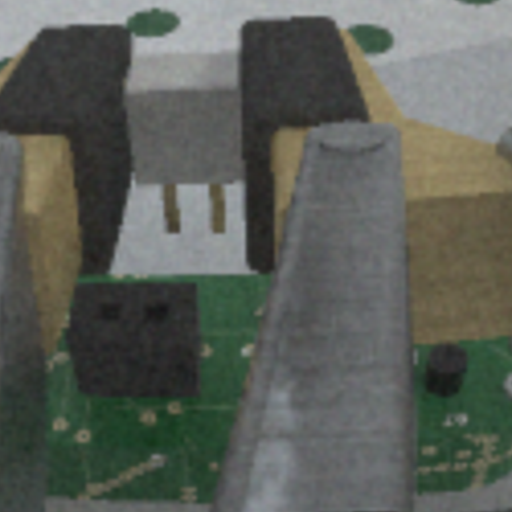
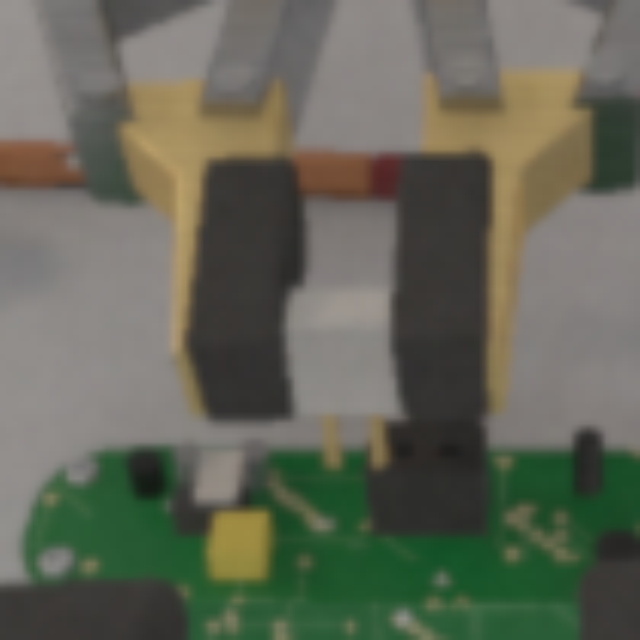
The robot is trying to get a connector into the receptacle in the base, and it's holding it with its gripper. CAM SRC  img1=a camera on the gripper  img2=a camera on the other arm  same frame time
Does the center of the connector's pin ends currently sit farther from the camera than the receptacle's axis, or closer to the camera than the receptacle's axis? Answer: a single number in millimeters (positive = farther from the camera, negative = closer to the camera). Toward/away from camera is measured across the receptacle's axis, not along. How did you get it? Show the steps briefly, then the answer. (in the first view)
The first view: tip at (196, 228), receptacle at (132, 312)
The second view: tip at (356, 460), receptacle at (425, 447)
Let g be the gap along the axis, d the offset away from the first view's camera, and s the offset to the right in the first view
s ≈ 8.1 mm
In the first view it looks 8.1 mm out along the axis: 0.66 g + 0.75 d - 0.05 s = 8.1
In the second view it looks -0.9 mm out along the axis: 0.74 g - 0.67 d - 0.03 s = -0.9
Solving: g = 5.2 mm, d = 6.7 mm
Answer: 6.7
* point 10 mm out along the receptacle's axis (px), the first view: (122, 249)
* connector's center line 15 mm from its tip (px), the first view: (187, 124)
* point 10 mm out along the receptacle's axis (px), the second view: (421, 381)
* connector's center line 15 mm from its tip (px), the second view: (345, 356)
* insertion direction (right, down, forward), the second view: [0.07, 0.74, 0.67]
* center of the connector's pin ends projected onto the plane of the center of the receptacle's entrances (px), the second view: (360, 494)
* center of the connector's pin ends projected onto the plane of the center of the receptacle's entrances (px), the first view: (199, 260)
